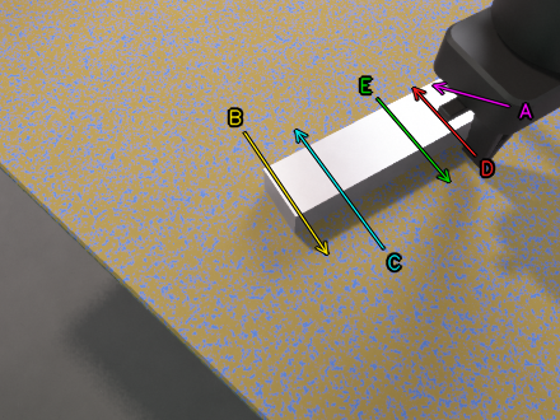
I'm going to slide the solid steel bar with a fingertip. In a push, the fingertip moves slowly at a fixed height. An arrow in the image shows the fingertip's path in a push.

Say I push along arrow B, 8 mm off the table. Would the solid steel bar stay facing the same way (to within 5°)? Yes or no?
No
